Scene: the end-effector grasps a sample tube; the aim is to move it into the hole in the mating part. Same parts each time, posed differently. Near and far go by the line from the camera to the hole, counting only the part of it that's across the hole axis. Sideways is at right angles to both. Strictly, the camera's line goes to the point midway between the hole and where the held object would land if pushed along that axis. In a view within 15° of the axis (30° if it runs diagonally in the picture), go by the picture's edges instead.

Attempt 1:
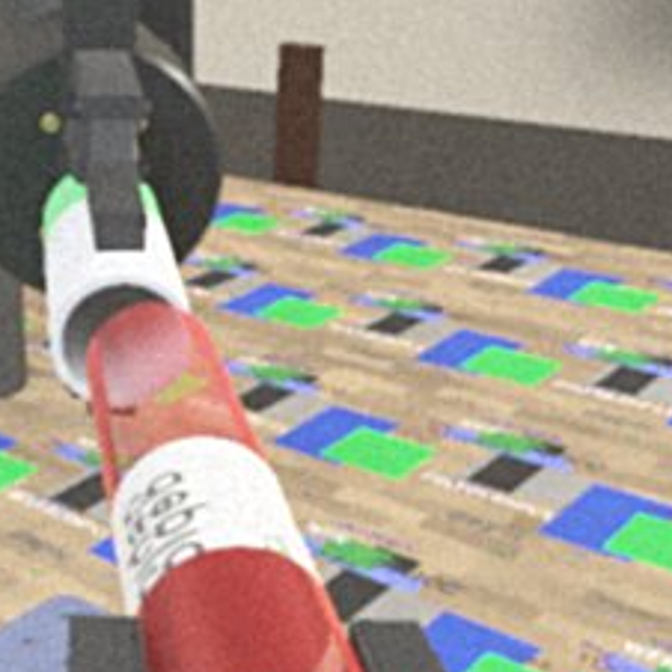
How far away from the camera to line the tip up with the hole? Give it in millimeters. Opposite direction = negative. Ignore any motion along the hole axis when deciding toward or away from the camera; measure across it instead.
+2.4

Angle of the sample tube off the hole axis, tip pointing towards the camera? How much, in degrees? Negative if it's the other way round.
-2
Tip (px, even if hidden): [150, 364]
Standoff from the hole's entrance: 19.9 mm

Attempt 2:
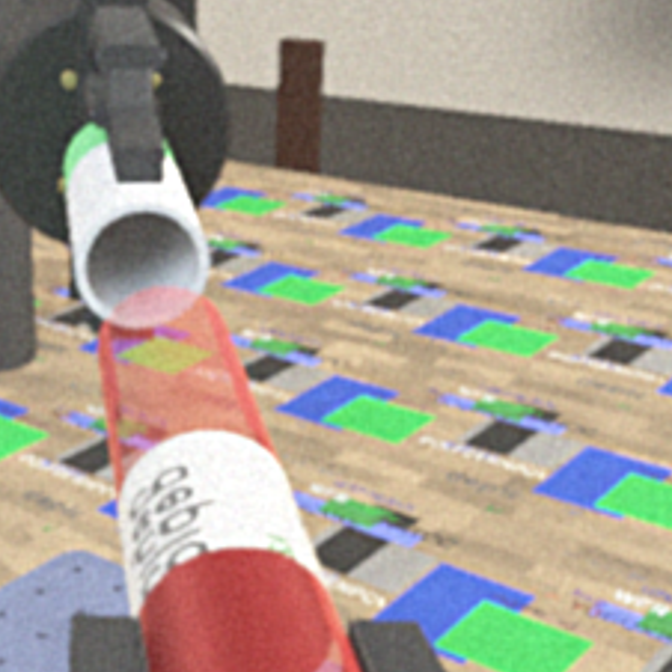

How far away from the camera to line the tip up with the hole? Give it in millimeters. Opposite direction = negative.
0.0

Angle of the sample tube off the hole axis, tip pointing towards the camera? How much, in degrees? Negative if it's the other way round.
0
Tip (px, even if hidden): [162, 346]
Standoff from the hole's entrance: 48.7 mm

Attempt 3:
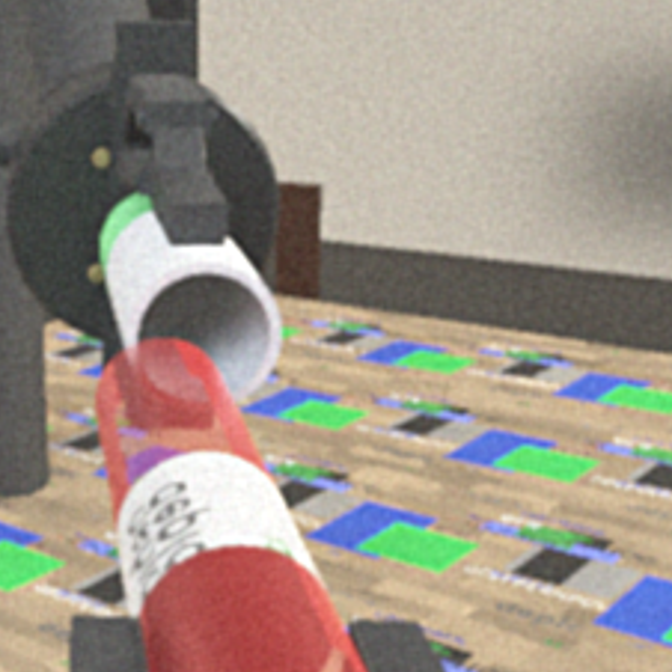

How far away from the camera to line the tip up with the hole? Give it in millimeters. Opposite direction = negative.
-8.2

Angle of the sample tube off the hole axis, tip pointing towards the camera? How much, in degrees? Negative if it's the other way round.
0
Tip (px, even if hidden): [159, 399]
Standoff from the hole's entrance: 1.4 mm

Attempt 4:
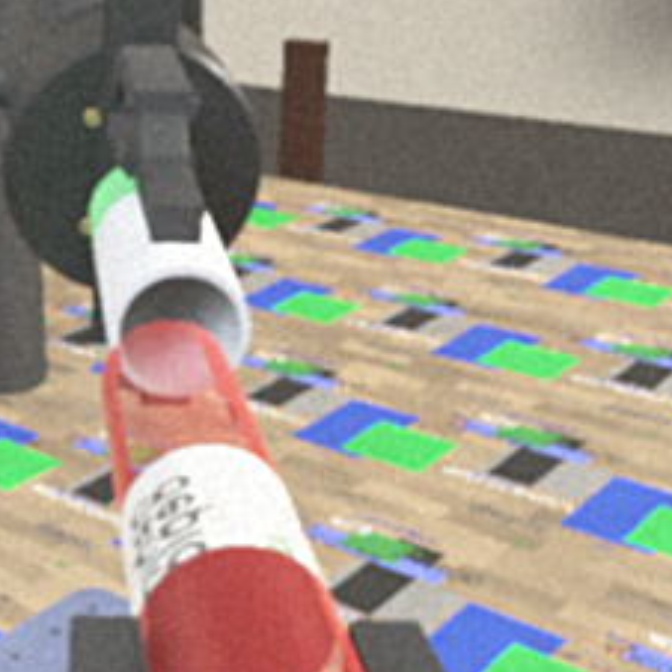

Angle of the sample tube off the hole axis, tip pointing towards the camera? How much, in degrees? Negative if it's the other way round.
-4
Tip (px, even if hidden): [165, 381]
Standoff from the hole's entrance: 25.3 mm
